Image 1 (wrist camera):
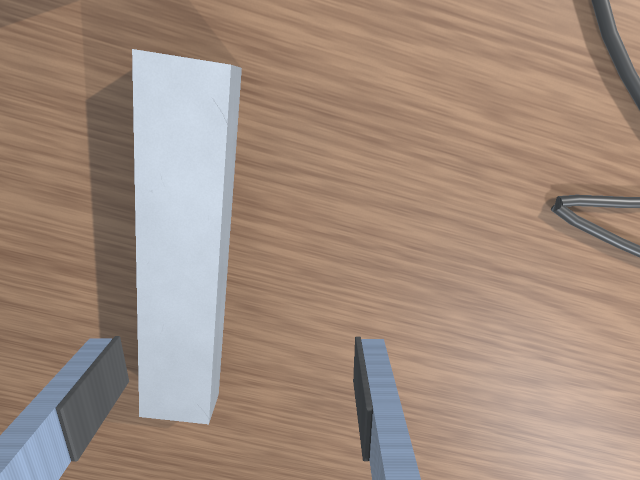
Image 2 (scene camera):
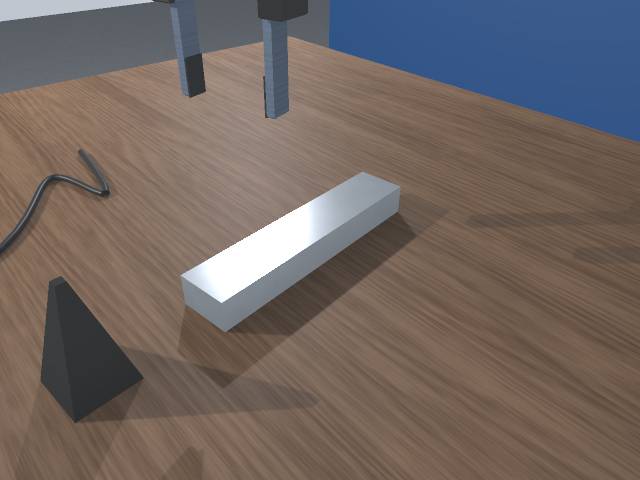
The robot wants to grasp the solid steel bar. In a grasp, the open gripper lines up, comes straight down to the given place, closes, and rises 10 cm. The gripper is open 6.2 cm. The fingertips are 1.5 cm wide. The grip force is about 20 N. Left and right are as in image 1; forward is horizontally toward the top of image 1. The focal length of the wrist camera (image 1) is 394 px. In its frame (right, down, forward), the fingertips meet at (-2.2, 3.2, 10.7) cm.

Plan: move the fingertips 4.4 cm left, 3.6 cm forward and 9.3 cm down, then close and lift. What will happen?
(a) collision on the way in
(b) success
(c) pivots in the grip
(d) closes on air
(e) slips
c
